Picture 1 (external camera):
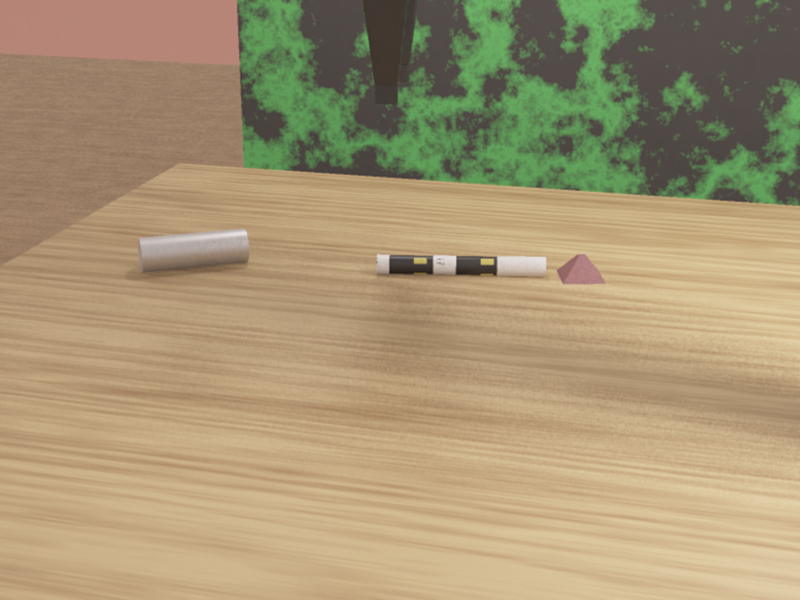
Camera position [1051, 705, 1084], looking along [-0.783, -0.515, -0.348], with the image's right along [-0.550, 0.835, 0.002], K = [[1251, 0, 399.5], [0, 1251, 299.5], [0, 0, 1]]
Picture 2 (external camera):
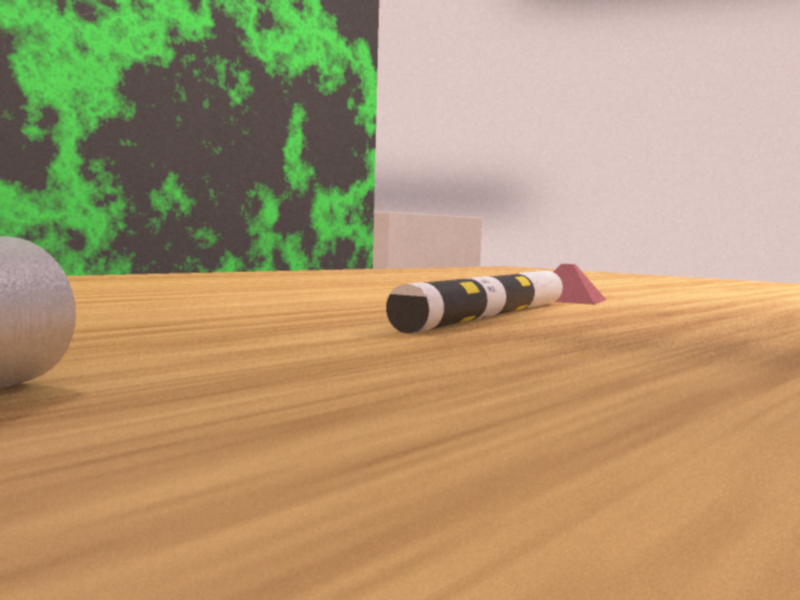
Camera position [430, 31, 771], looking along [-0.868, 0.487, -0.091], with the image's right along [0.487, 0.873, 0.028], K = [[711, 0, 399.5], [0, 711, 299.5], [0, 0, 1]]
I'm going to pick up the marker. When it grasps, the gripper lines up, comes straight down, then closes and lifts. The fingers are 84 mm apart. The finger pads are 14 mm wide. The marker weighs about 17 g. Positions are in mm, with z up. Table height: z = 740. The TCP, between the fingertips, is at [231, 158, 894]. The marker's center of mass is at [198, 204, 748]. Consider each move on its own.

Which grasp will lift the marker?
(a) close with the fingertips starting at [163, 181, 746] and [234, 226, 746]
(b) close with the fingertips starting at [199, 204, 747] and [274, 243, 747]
(a)
